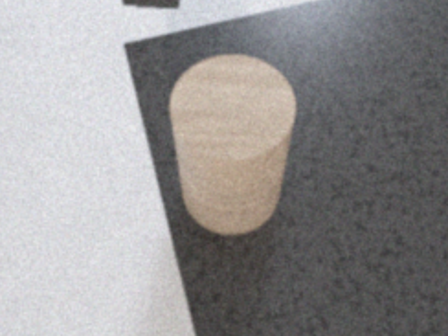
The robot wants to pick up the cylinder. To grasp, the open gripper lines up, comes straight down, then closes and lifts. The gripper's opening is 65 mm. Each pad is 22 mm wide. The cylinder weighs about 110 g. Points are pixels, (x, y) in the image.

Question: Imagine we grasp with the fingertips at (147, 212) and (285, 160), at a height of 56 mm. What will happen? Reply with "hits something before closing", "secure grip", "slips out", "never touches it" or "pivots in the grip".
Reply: hits something before closing
